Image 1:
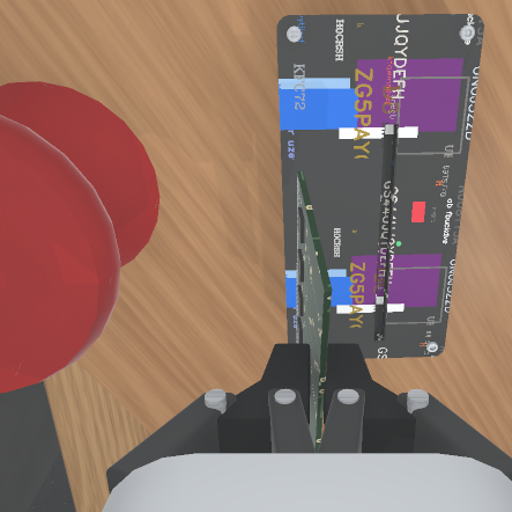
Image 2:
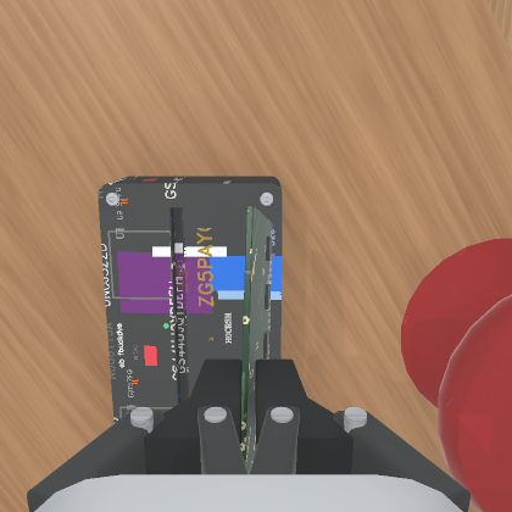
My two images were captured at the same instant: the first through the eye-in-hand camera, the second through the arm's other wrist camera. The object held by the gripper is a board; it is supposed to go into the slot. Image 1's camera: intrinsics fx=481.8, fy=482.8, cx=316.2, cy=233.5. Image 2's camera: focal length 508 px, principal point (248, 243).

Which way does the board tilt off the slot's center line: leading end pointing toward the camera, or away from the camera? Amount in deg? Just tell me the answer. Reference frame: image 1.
Toward, 17°
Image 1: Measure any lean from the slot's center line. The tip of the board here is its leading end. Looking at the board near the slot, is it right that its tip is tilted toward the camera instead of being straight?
Yes
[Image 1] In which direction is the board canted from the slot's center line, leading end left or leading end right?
Left
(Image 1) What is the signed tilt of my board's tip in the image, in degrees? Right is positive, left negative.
-3°
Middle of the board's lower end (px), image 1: (299, 286)
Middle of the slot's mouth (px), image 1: (384, 243)
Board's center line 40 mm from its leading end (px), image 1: (318, 397)
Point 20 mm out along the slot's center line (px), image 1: (394, 268)
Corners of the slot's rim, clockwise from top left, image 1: (385, 124), (397, 124), (383, 340), (374, 341)
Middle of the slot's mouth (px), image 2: (180, 325)
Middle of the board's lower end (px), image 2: (266, 359)
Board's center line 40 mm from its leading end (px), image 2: (246, 387)
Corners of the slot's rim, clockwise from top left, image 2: (170, 208), (181, 208), (189, 431), (179, 431)
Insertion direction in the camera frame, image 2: [0.04, -0.22, 0.97]
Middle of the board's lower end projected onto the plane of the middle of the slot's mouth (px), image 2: (267, 325)
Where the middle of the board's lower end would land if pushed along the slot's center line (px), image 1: (298, 246)
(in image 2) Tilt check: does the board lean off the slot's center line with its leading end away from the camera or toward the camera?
Away
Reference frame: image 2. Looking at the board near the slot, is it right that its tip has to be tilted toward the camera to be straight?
Yes
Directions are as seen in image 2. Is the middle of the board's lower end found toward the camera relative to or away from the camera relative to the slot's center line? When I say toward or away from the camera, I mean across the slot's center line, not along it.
Toward
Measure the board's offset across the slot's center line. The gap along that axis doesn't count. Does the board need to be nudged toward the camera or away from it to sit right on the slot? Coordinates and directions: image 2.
Away from it
